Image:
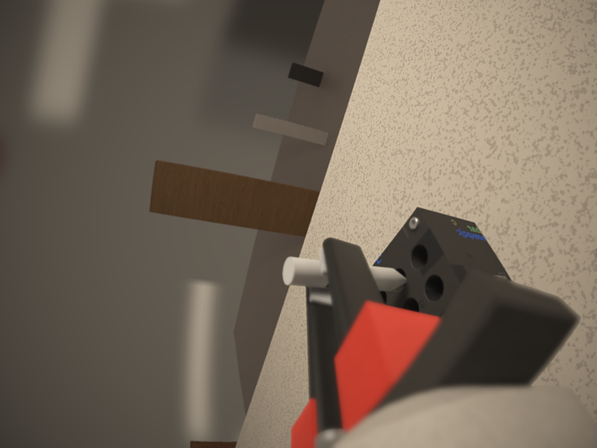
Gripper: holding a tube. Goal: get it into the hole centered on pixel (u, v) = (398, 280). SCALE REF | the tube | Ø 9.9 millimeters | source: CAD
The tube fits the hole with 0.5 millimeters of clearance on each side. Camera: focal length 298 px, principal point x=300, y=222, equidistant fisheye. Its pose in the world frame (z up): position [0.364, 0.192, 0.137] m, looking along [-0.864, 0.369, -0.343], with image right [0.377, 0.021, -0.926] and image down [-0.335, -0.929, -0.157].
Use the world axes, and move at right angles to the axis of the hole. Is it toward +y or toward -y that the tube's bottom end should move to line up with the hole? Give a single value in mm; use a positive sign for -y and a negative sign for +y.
-1.6
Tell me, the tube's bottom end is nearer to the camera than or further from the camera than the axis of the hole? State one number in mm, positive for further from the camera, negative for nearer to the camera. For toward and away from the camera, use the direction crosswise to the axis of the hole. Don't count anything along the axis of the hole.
-6.9
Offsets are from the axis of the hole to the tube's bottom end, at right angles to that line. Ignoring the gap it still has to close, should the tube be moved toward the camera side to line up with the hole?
No
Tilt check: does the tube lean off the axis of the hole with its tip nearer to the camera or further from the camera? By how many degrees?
4° further
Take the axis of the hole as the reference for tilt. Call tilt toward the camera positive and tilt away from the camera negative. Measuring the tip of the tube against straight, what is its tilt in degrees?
-4°
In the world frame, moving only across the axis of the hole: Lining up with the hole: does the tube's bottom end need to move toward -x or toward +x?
-x
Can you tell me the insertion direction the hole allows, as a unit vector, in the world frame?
[0.00, 0.00, -1.00]
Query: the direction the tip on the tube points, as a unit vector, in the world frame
[-0.07, 0.02, -1.00]
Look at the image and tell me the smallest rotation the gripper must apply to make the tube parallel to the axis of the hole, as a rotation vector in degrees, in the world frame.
[-1, -4, 0]
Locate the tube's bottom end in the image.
x=404, y=280
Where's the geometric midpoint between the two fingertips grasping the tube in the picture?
x=332, y=267
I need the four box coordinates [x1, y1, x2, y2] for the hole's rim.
[391, 268, 405, 291]
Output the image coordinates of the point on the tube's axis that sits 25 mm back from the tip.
x=360, y=277
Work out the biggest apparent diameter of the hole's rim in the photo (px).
23
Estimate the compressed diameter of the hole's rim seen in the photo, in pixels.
14
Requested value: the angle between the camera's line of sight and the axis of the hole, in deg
50
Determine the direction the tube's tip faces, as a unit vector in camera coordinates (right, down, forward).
[0.90, 0.16, 0.41]
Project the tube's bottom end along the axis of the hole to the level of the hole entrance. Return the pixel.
x=407, y=280
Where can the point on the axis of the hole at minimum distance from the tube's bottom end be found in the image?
x=395, y=279
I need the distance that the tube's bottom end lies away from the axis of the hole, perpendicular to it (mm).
6.9
